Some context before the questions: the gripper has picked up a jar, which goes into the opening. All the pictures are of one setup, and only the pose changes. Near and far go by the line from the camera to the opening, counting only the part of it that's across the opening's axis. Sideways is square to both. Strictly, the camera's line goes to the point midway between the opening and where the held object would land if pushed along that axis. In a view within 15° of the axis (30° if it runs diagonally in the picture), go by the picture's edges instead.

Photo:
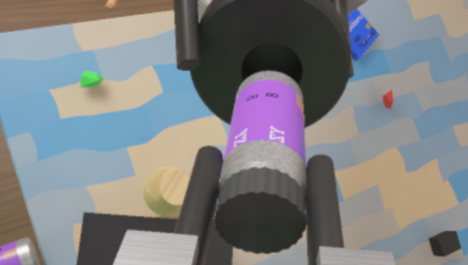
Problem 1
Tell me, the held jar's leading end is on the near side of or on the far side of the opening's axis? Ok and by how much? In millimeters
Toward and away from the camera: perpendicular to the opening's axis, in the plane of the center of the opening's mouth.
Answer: 0 mm
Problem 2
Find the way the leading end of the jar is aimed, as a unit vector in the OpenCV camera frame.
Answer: [0.07, -0.63, 0.78]

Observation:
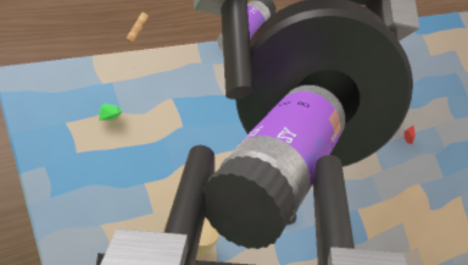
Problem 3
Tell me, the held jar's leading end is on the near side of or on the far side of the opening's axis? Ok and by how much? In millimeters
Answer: 2 mm to the far side
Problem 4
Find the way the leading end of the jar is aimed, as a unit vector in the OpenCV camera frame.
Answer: [0.41, -0.48, 0.77]

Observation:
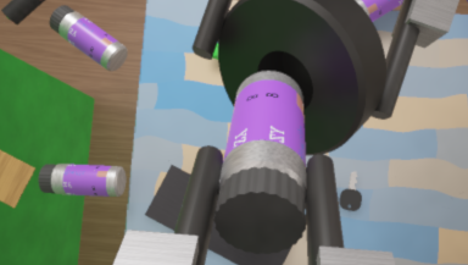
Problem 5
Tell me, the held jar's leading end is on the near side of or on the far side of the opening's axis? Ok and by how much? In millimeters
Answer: 3 mm to the far side
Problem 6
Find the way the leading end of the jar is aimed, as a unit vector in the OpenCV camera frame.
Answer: [0.07, -0.63, 0.78]

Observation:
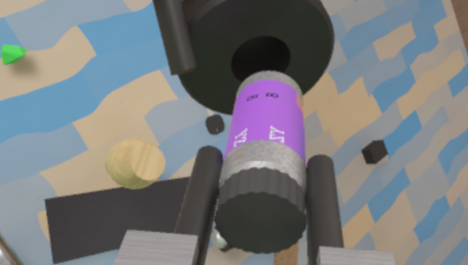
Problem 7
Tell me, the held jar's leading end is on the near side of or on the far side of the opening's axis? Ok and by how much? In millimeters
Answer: 5 mm to the near side
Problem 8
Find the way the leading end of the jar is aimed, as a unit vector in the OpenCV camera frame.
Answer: [0.07, -0.63, 0.78]

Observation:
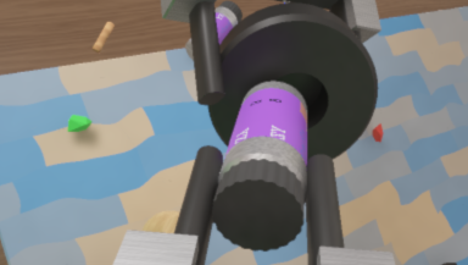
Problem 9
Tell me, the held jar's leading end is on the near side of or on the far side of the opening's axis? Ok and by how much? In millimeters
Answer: 3 mm to the near side
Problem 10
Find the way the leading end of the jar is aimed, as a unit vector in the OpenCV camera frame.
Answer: [0.11, -0.53, 0.84]

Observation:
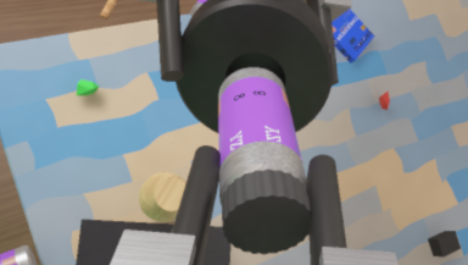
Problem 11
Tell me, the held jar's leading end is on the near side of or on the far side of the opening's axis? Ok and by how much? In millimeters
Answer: 7 mm to the near side
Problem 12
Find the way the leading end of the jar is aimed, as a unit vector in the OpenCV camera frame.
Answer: [-0.07, -0.66, 0.75]
